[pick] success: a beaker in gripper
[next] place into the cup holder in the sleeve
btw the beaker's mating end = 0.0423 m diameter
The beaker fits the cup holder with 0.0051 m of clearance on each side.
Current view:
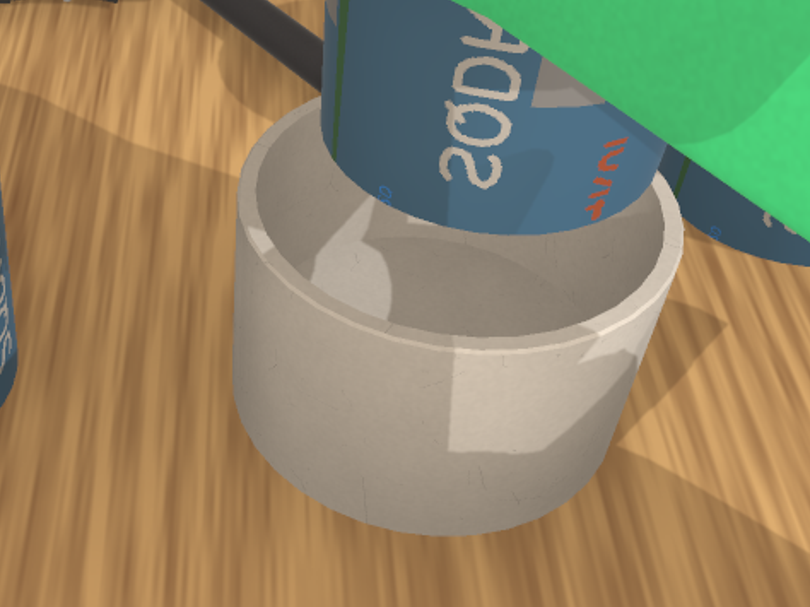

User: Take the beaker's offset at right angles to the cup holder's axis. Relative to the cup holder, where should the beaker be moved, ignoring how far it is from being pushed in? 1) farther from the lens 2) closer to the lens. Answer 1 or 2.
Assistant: 2
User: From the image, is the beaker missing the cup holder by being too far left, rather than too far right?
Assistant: No
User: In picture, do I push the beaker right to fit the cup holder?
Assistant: No
